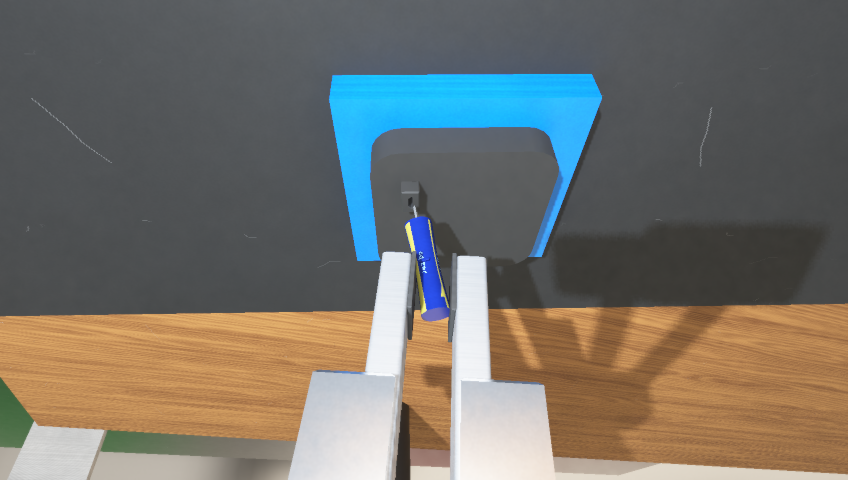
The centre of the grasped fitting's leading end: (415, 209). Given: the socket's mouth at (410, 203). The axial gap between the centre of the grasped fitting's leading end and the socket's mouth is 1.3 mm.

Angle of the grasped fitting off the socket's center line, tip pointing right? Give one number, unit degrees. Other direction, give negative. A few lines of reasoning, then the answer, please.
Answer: Tip at (415, 209)
30 mm back along its center line: (432, 295)
If it were straight, that would be at (418, 292)
The difference has a component of 14.7 px right
At about 3.63 px/mm, that's 14.7 / 3.63 = 4.0 mm
Its back end leans asin(4.0 / 30) = 8° that way, so its tip points left
Final answer: -8

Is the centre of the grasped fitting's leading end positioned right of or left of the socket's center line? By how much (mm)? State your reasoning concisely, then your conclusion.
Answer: Tip at (415, 209), socket at (410, 203)
Gap along the axis ≈ 1.3 mm
Pushed straight in, it lands at (415, 206)
Its miss has a component of 4.5 px right
Scale that way ≈ 3.2 px/mm
Offset = 4.5 / 3.2 = 1.4 mm
Final answer: Right, 1.4 mm

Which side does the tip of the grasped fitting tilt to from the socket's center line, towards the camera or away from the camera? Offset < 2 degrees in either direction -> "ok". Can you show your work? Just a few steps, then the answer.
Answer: Tip at (415, 209)
30 mm back along its center line: (432, 295)
If it were straight, that would be at (418, 292)
The difference has a component of 5.4 px away from the camera
At about 1.86 px/mm, that's 5.4 / 1.86 = 2.9 mm
Its back end leans asin(2.9 / 30) = 6° that way, so its tip points towards the camera
Final answer: Towards

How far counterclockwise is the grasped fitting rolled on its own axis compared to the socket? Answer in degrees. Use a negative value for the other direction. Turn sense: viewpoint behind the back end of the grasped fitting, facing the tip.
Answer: 13

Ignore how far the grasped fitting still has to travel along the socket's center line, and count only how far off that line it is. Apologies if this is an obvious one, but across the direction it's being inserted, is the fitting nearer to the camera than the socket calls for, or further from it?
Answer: further

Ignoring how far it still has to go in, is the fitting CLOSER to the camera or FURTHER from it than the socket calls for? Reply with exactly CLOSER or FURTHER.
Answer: FURTHER

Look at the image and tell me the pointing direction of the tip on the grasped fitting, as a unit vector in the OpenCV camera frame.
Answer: [-0.18, -0.84, 0.51]
